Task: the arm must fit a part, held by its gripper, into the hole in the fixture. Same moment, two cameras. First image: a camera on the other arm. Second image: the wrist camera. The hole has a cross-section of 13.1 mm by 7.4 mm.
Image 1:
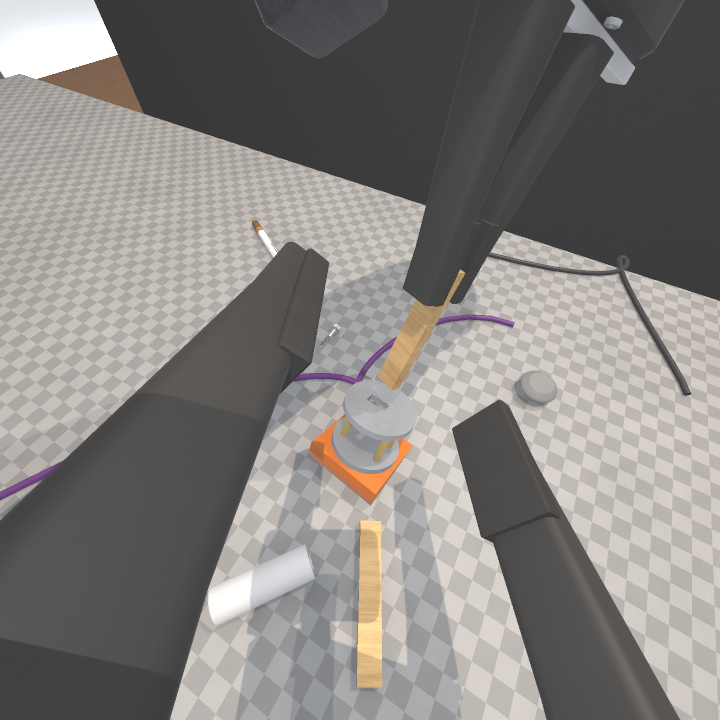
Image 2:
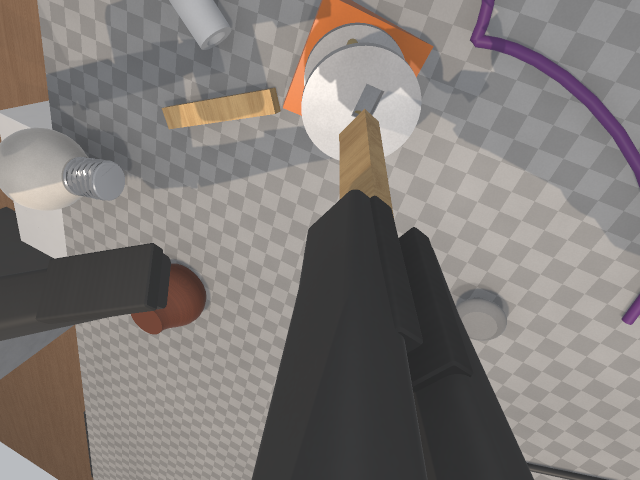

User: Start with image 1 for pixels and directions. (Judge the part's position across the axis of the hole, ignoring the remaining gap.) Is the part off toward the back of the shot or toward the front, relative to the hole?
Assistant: Toward the front

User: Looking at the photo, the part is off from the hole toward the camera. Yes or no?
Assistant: Yes

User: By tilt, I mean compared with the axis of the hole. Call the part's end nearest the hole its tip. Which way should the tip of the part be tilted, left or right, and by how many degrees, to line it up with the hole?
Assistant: Right, 4 degrees

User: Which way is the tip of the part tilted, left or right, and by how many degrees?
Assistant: Left, 4 degrees

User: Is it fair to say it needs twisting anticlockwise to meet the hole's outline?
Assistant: Yes

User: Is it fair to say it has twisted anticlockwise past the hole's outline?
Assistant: No

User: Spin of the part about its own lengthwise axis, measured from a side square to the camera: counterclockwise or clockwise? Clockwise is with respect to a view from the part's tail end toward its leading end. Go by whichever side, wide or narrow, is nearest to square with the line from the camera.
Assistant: clockwise

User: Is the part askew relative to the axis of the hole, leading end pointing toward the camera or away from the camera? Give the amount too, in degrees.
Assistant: away, 1°

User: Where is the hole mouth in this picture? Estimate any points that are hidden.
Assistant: (378, 402)

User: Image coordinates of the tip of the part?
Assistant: (388, 381)

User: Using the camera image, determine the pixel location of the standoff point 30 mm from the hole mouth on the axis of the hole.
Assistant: (393, 365)

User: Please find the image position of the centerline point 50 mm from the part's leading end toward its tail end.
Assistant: (426, 311)

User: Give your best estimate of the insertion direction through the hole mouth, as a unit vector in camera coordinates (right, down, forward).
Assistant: [-0.26, 0.77, 0.58]

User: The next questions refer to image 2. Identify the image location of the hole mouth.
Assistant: (367, 103)

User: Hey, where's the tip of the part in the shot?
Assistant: (358, 127)

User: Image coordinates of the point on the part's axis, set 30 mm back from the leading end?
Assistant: (362, 176)

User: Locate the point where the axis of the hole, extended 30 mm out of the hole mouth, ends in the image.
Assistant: (376, 137)

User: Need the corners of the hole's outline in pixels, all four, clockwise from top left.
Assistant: (366, 84), (384, 92), (368, 122), (351, 115)

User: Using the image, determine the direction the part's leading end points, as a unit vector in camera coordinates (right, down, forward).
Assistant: [0.03, -0.68, 0.73]

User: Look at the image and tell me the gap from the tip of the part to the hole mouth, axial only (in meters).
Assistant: 0.0217 m

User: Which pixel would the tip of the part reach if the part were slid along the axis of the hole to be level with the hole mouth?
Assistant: (354, 104)

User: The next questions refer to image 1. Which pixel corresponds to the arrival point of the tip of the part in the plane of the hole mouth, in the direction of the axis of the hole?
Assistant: (377, 407)
